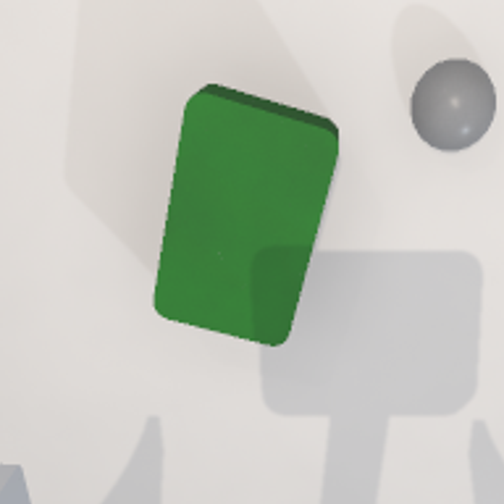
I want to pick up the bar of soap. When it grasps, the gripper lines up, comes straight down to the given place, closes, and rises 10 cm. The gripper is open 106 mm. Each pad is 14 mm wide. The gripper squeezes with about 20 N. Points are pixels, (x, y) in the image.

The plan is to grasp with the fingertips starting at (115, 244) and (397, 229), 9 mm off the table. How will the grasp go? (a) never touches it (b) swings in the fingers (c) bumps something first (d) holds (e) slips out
d
